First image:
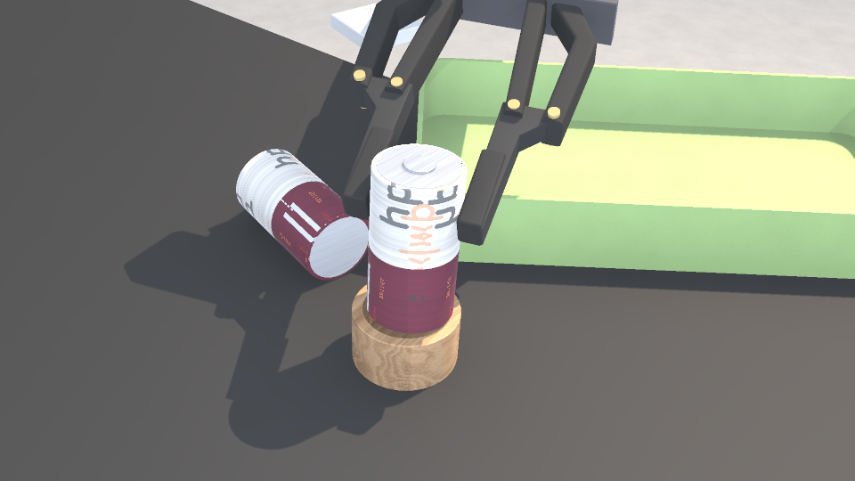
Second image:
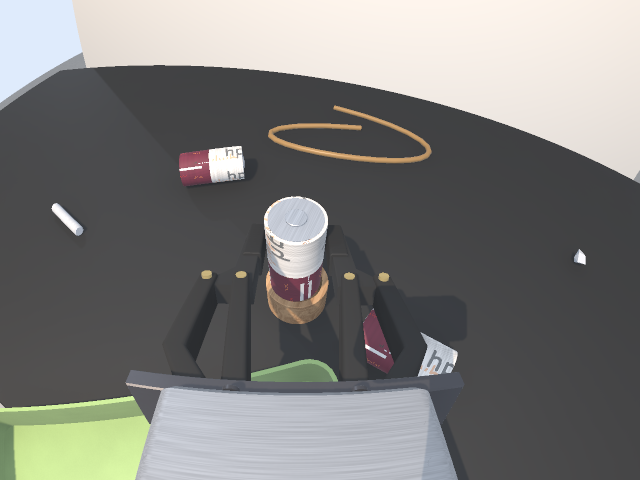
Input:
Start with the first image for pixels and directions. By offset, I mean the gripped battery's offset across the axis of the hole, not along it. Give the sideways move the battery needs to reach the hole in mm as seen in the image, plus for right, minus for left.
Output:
-1 mm

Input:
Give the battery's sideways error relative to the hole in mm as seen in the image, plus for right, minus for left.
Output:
+1 mm

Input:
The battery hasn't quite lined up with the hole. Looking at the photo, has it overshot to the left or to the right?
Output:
It has overshot to the right.

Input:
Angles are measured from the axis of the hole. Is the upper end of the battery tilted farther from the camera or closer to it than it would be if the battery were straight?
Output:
farther
